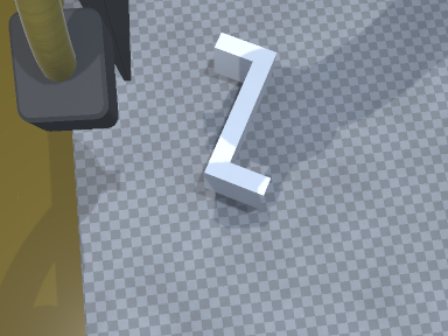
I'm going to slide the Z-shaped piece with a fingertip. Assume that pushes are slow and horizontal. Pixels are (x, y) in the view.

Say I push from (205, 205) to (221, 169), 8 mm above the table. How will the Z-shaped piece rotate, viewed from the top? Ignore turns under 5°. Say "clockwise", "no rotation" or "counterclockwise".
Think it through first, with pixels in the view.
In the view, it goes mostly up.
The center of mass is at (240, 121). Projected to the push's height, it's at (239, 126).
The push's line passes through the center of mass.
Pushing up, through the center of mass, slides it with almost no turn.
Answer: no rotation
